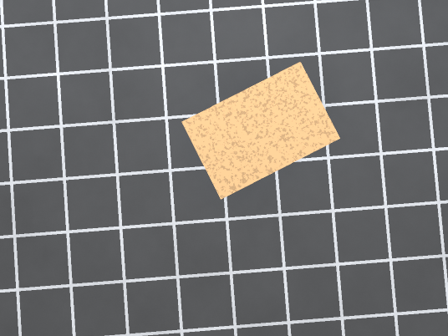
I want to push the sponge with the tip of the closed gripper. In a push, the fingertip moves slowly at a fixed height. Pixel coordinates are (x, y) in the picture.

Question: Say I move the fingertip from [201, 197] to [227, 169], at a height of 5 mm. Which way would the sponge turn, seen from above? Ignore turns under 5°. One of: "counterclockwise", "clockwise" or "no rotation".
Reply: no rotation
